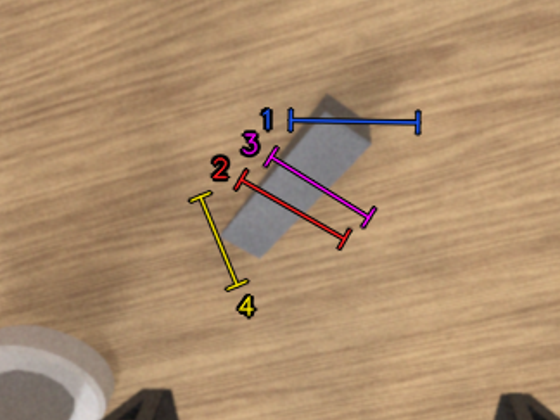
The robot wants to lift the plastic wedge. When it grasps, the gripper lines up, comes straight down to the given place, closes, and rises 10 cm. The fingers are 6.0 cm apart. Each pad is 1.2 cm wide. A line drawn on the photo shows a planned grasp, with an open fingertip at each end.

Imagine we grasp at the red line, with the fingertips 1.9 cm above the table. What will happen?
The fingers miss it, and close on air.
